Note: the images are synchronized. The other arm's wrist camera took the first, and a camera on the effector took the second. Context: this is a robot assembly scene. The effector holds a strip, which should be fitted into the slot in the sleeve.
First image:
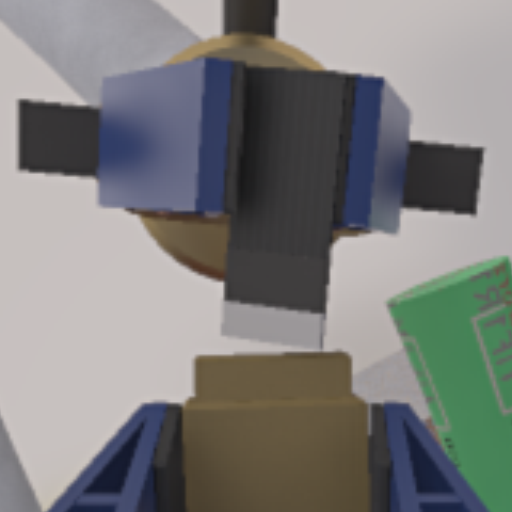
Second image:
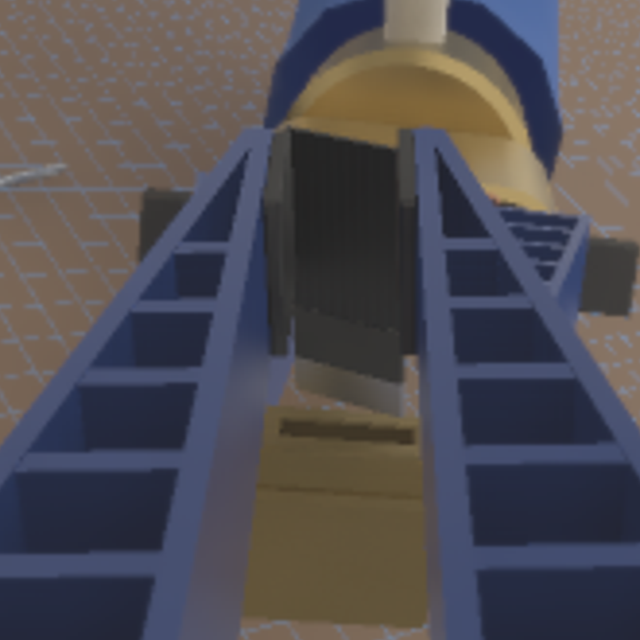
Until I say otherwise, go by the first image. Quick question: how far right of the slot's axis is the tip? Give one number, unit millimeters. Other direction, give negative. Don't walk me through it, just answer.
0
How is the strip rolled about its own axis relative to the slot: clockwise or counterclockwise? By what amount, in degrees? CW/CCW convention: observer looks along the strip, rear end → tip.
Clockwise, 27°
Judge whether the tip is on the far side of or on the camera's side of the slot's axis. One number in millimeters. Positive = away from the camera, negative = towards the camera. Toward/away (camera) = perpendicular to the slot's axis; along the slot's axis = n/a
-3
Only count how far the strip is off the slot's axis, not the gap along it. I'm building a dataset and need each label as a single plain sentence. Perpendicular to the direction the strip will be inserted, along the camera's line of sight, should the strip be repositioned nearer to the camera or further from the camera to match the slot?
It should be repositioned further from the camera.
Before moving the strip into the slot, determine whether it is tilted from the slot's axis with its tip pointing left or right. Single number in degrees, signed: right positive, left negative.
-7
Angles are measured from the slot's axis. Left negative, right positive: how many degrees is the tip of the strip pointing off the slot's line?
-7°
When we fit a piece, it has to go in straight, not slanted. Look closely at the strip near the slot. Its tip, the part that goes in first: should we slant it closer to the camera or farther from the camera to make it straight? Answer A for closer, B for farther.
A
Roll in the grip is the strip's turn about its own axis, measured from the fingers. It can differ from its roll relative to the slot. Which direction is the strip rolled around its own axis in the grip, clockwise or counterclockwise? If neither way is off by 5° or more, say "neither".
Clockwise
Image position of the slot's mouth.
[271, 354]
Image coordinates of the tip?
[271, 342]
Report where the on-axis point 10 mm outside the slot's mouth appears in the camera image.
[267, 266]
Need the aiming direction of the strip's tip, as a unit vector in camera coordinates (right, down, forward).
[-0.10, 0.96, 0.27]
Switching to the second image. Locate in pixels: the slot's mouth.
[347, 430]
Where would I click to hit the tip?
[350, 400]
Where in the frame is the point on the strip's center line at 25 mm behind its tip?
[344, 181]
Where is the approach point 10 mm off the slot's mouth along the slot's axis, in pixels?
[356, 353]
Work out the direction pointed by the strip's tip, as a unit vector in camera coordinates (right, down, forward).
[-0.01, 0.89, 0.46]
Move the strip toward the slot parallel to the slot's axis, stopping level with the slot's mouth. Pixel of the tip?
[349, 411]
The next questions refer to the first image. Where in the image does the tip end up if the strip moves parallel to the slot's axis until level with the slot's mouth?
[271, 355]
